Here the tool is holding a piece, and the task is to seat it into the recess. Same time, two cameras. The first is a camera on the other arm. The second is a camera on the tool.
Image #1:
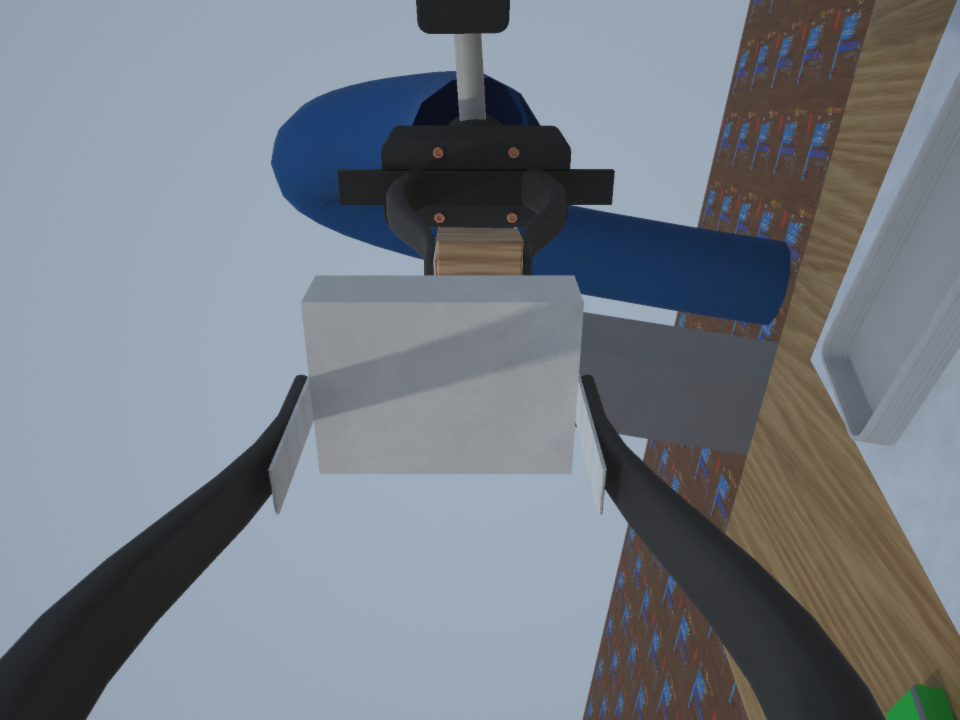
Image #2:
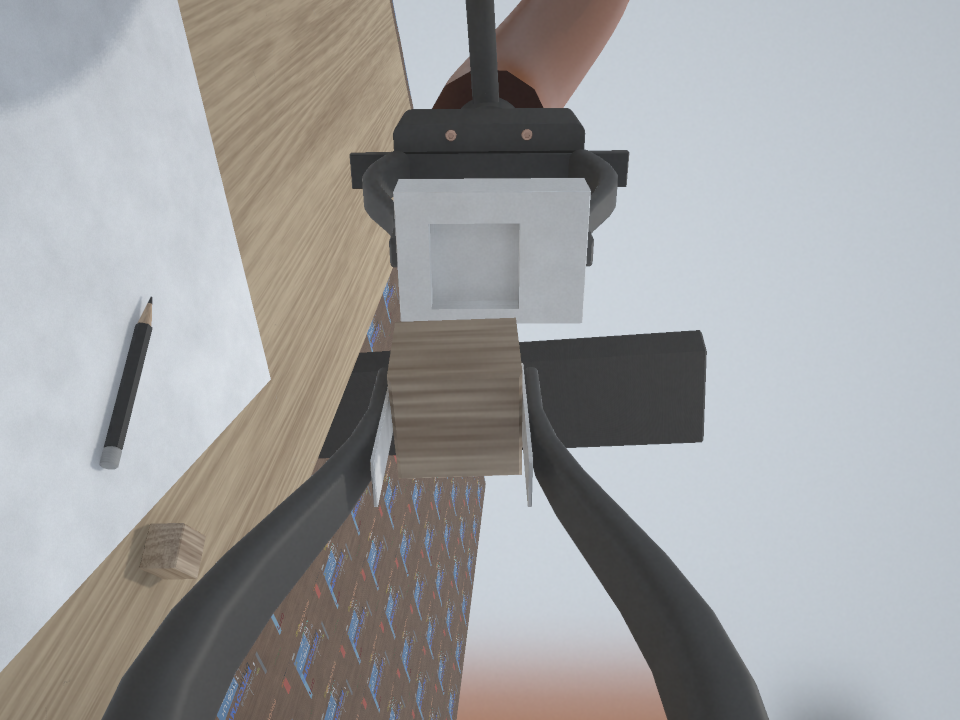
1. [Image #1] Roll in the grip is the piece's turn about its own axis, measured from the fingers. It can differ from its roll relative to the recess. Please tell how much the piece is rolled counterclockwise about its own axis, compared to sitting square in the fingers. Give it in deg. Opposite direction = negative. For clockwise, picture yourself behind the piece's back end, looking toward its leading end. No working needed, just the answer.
1.3
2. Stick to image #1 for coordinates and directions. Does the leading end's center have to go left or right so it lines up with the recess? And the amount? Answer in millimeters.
Left, 3.1 mm
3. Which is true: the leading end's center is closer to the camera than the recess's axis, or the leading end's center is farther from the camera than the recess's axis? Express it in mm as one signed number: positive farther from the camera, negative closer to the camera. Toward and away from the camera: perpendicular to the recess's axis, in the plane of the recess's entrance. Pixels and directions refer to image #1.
2.1
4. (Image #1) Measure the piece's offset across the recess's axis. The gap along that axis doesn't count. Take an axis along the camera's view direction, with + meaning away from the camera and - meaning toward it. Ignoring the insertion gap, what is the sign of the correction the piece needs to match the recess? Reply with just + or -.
-
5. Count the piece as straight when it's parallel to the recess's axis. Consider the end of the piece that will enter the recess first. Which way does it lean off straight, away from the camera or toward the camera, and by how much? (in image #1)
Toward the camera, 6.2°
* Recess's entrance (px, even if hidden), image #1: [468, 368]
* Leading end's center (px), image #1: [479, 283]
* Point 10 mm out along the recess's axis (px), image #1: [468, 349]
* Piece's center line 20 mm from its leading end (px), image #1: [477, 268]
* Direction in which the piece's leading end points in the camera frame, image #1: [0.02, 0.35, -0.94]
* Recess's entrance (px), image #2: [474, 267]
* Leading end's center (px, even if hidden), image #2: [458, 368]
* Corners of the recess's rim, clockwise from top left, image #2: [428, 224], [520, 223], [518, 308], [431, 309]
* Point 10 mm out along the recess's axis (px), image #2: [474, 279]
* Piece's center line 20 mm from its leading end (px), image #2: [457, 422]
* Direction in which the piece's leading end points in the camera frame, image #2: [-0.01, -0.55, 0.84]
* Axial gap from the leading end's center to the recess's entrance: 61.5 mm
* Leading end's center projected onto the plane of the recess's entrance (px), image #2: [464, 274]
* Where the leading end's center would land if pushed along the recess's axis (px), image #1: [481, 376]
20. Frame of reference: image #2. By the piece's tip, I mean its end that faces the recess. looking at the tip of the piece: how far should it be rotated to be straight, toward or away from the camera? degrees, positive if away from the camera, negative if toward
+6.1°
